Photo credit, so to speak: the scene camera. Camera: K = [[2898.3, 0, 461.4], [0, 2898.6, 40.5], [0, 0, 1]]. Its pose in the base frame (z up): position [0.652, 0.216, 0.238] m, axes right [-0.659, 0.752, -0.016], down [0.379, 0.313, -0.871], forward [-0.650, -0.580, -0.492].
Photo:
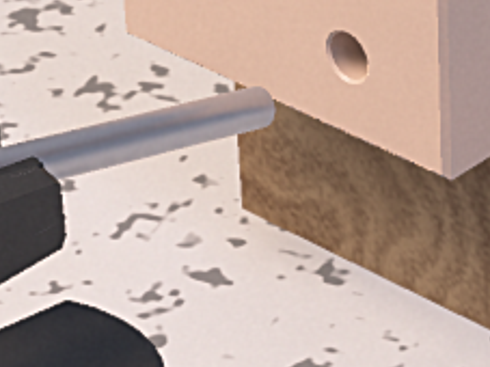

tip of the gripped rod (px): x=258, y=106
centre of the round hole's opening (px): x=347, y=57
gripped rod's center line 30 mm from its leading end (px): x=87, y=149
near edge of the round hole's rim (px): x=361, y=49
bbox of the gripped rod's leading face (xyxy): [243, 86, 274, 127]
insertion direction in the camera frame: [0.66, -0.38, 0.65]
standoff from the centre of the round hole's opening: 16.1 mm
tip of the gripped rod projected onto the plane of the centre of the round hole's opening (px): x=347, y=57
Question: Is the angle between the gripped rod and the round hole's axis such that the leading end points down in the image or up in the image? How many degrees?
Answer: down, 10 degrees
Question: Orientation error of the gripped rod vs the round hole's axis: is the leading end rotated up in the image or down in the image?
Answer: down
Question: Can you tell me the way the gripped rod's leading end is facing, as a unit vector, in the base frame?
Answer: [-0.96, -0.03, -0.26]
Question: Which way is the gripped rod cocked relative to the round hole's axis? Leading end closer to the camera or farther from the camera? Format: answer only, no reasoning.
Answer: farther
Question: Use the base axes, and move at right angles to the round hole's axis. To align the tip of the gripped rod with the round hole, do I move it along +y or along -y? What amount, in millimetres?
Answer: 0.0 mm
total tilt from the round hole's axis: 15 degrees
